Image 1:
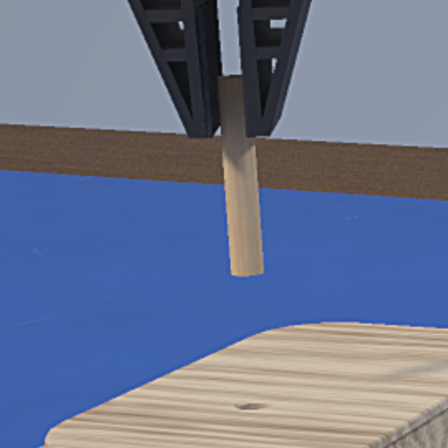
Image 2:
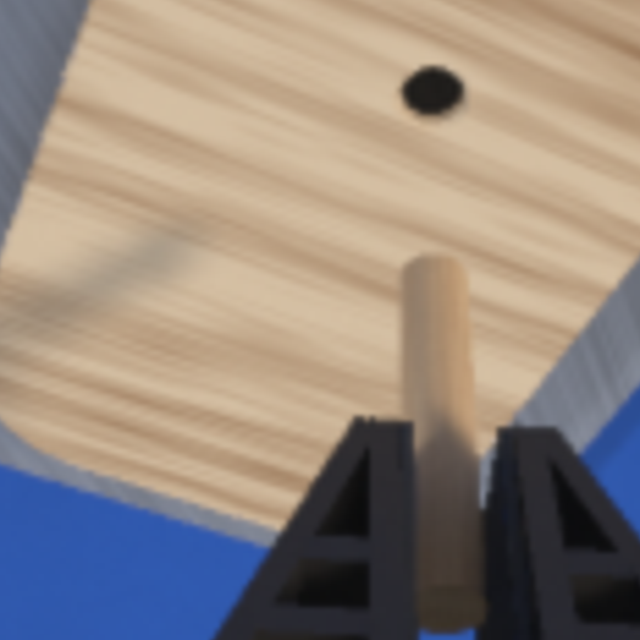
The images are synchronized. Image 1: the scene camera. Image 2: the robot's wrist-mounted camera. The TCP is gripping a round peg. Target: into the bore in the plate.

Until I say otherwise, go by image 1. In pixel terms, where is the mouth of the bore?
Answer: (253, 404)
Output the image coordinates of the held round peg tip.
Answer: (247, 272)
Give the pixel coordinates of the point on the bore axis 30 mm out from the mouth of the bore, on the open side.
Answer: (243, 251)
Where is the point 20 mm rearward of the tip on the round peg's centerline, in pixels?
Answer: (240, 169)
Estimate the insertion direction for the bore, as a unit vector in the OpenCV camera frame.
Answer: [0.03, 0.97, 0.23]
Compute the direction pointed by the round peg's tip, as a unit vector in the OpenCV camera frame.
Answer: [0.04, 0.98, 0.22]
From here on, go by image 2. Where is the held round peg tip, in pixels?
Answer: (433, 280)
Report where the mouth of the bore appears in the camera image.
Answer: (432, 98)
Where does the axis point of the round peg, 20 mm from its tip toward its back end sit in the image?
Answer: (439, 439)
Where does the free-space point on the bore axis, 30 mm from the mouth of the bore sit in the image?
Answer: (437, 291)
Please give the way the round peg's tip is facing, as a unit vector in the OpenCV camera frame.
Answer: [0.04, -0.77, 0.64]
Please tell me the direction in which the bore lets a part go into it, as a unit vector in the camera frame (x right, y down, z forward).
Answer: [0.05, -0.76, 0.65]
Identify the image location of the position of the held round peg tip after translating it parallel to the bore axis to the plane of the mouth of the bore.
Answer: (429, 120)
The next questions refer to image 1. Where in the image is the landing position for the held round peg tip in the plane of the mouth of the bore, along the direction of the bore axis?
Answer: (256, 401)
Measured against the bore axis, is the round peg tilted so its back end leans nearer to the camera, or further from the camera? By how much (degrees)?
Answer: 0.7 degrees further
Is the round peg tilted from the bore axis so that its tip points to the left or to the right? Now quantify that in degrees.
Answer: 0.4 degrees right
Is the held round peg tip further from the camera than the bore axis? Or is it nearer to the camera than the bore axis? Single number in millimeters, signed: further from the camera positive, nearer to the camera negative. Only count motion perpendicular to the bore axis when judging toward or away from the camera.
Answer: 2
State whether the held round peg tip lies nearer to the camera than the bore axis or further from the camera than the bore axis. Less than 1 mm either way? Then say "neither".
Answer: Further
